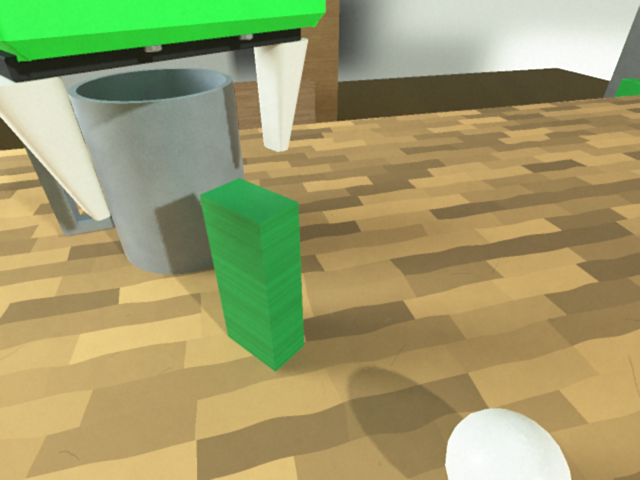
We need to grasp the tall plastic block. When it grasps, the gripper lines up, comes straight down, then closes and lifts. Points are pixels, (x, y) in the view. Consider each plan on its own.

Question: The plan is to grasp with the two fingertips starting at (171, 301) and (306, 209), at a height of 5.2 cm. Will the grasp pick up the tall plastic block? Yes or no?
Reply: Yes

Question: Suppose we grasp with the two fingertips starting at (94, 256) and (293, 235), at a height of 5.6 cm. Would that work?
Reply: No.

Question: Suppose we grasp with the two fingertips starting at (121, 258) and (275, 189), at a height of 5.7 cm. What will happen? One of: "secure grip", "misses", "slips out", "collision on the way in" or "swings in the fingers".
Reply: misses

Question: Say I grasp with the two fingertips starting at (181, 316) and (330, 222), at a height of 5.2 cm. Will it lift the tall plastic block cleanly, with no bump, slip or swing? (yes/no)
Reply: yes

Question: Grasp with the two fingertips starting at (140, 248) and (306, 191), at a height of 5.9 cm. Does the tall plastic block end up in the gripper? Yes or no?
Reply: No

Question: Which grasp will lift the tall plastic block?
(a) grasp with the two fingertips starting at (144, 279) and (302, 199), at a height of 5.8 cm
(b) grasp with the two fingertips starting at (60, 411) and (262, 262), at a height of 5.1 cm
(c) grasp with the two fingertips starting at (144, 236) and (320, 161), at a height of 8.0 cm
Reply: (a)

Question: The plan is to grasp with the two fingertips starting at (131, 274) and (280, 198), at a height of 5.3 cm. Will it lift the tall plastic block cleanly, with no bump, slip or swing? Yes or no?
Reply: No

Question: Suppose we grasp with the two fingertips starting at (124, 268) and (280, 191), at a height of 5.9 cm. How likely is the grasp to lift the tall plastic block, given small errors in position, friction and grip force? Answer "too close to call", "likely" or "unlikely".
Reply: too close to call
